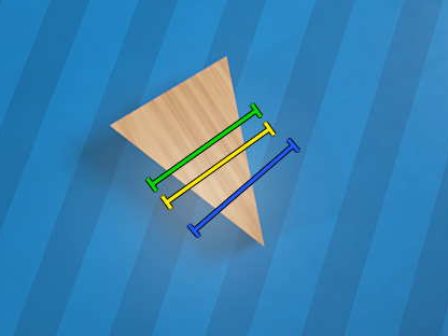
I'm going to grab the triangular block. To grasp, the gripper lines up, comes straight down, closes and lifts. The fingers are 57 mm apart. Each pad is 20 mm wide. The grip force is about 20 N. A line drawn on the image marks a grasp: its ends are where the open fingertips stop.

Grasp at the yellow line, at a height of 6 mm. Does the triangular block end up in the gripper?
Yes
